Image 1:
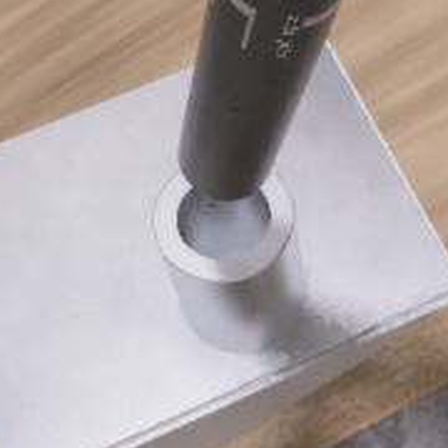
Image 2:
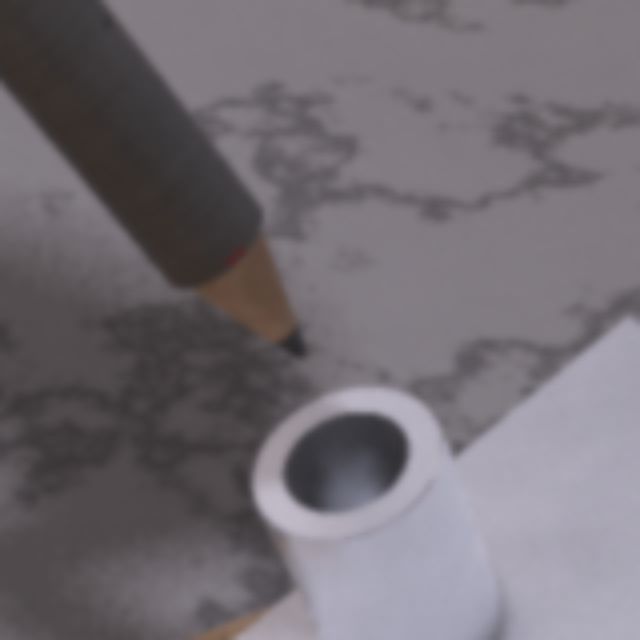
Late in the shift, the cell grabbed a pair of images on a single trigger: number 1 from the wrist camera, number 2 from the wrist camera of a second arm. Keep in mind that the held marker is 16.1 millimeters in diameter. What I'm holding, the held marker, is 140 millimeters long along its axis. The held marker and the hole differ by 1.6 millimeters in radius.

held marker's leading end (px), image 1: [211, 202]
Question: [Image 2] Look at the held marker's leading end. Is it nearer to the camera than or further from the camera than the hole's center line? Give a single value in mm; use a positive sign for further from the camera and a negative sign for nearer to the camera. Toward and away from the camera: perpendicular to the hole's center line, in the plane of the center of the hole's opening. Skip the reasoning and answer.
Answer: 6.0
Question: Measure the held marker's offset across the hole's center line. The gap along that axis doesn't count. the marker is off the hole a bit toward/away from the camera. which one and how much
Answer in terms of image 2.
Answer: away, 6.0 mm
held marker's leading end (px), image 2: [302, 354]
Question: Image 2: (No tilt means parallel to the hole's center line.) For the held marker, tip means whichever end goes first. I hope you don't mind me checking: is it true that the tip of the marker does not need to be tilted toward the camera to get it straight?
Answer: Yes
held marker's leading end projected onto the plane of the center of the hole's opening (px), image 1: [222, 243]
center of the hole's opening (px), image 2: [345, 461]
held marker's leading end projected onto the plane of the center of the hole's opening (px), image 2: [335, 433]
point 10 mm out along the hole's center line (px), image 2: [327, 420]
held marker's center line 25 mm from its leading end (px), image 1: [226, 154]
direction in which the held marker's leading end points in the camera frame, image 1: [-0.23, 0.28, 0.93]
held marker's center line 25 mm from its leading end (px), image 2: [210, 239]
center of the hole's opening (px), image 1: [223, 216]
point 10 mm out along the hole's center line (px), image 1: [217, 194]
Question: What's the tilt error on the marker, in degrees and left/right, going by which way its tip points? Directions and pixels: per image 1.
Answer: 10° left
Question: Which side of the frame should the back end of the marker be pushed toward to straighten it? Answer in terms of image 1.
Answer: Left
